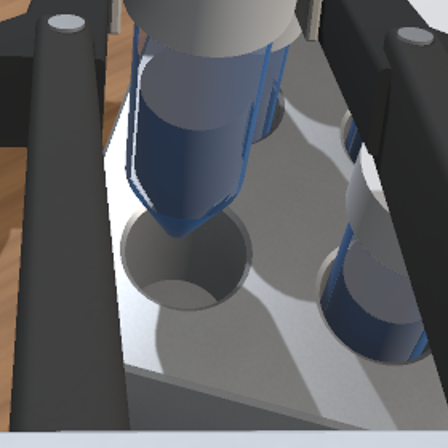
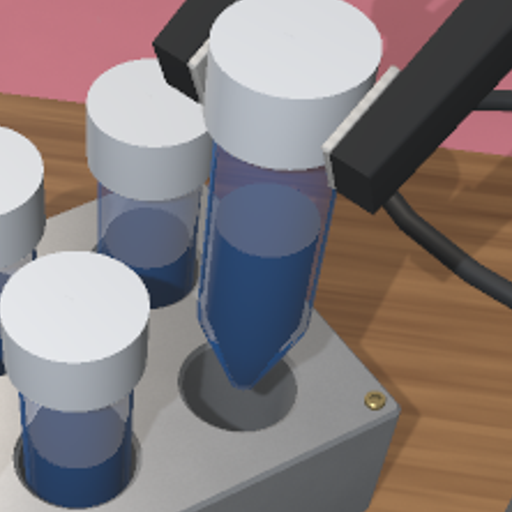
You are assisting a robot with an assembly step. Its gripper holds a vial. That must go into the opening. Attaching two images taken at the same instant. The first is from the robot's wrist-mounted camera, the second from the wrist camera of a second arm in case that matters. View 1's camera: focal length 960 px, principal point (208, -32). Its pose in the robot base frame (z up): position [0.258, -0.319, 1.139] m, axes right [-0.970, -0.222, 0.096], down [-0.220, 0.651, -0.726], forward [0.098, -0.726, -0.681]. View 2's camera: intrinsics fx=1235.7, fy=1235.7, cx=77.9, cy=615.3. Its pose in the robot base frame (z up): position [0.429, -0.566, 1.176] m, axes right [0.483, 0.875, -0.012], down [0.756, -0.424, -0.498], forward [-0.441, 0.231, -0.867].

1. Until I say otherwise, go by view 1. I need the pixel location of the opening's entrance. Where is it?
(186, 248)
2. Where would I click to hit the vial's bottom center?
(177, 225)
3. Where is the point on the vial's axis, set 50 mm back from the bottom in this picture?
(196, 84)
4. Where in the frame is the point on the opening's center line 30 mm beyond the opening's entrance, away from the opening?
(198, 172)
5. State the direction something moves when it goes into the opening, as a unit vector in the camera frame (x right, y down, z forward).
[-0.10, 0.73, 0.68]
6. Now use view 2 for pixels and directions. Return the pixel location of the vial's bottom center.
(242, 380)
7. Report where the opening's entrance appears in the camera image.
(240, 383)
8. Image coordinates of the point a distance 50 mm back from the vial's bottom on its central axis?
(268, 218)
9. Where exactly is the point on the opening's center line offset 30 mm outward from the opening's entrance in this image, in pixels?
(253, 295)
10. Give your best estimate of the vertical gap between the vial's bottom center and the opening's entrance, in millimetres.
5.4 mm
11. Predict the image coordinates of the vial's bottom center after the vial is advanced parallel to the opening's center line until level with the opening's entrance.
(240, 394)
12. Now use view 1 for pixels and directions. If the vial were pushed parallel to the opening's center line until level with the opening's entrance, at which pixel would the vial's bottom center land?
(175, 238)
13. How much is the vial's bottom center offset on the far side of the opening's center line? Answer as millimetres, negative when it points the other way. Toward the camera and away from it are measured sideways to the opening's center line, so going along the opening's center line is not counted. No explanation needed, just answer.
2.2
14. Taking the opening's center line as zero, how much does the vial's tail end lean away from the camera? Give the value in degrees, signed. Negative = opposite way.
0
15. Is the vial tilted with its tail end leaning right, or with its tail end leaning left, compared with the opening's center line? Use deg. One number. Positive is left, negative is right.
0
